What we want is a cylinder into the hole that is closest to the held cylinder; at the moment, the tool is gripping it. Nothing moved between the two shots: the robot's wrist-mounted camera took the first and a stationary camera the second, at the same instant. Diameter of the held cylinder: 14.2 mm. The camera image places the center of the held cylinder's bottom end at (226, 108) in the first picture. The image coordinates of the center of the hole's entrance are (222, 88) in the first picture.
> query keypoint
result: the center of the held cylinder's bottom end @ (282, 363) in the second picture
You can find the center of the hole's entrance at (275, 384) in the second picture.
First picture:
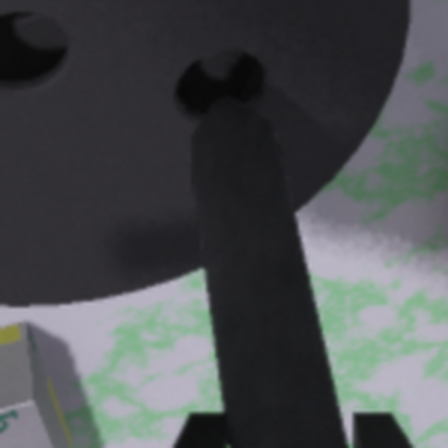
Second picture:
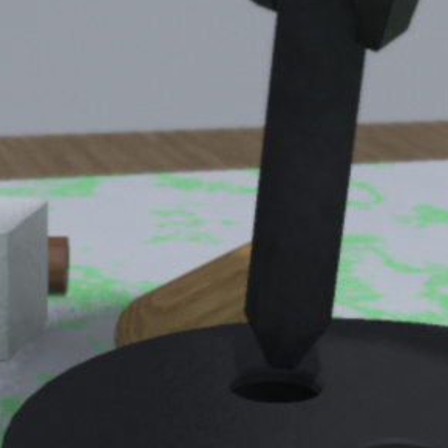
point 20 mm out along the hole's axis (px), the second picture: (280, 266)
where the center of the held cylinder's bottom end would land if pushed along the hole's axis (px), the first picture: (222, 96)
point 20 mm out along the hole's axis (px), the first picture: (250, 176)
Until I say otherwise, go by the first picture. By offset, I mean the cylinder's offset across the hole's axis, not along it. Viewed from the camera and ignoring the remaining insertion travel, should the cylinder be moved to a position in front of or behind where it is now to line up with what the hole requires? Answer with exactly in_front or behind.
in_front
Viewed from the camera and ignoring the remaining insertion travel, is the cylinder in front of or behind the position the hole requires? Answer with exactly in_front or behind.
behind
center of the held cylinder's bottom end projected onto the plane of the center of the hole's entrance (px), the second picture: (281, 381)
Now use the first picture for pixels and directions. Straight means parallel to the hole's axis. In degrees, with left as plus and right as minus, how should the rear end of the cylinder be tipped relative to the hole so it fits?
-5°
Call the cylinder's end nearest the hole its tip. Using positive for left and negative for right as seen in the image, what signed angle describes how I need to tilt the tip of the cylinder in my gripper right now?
5°
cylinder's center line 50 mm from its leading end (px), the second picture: (317, 63)
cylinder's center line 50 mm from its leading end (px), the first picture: (275, 376)
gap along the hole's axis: 3.1 mm
